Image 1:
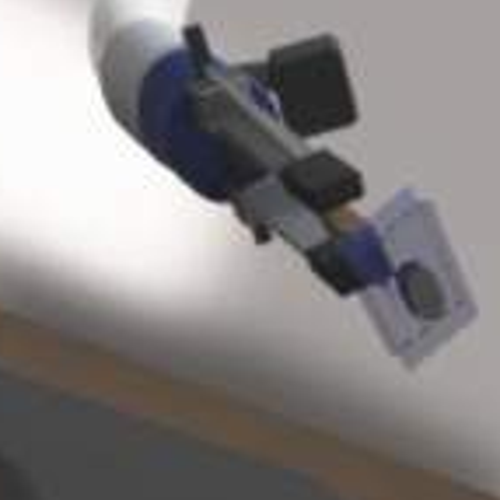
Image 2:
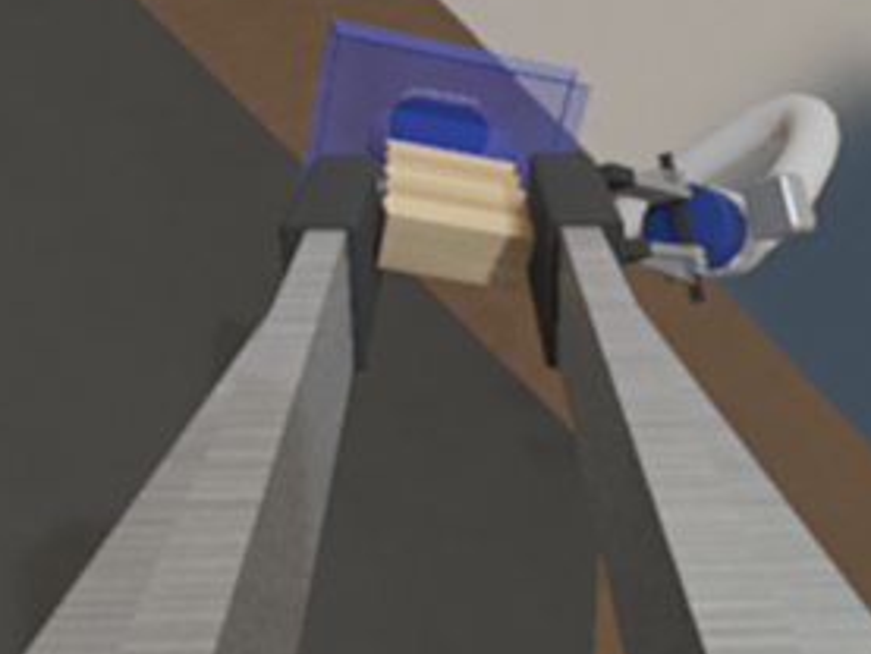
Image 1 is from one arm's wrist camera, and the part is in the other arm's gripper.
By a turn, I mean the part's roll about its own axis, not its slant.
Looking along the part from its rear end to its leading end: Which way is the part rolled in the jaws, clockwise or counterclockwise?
Clockwise
